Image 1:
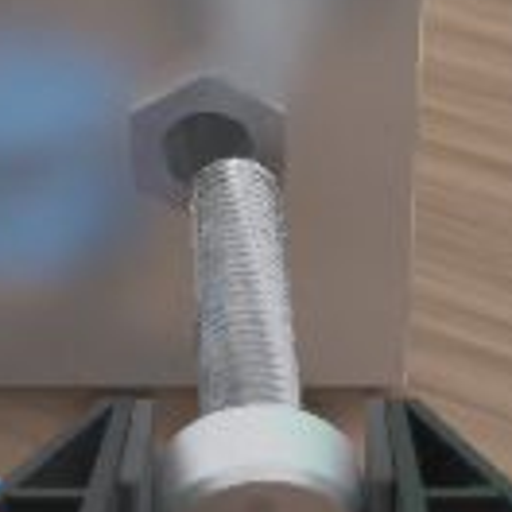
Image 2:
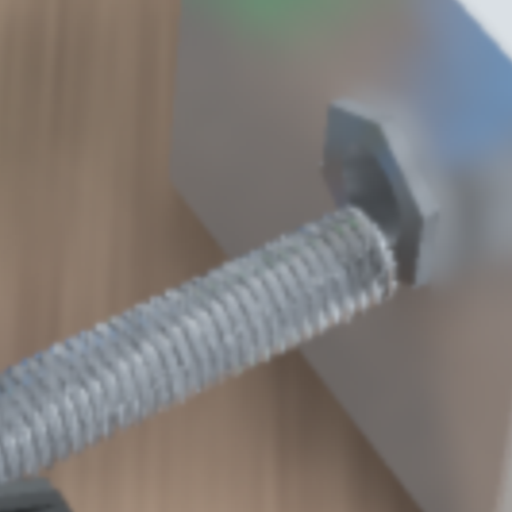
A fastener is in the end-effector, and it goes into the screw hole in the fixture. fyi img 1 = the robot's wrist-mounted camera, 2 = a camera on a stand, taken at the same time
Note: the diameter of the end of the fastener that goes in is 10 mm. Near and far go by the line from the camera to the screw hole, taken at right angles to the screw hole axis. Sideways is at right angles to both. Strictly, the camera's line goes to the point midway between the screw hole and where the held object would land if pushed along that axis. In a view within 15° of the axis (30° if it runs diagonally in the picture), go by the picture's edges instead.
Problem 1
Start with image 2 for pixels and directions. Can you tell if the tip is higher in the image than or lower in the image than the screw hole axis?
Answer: Lower
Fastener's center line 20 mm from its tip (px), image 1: (242, 301)
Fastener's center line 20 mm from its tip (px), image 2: (195, 336)
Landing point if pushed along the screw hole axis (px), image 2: (383, 245)
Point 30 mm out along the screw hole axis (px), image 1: (197, 315)
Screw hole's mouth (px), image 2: (371, 195)
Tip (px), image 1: (234, 193)
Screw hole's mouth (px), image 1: (208, 151)
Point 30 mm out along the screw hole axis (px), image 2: (99, 306)
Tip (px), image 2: (367, 252)
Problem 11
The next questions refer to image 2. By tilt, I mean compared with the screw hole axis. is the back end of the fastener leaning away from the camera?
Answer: no
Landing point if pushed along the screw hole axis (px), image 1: (235, 184)
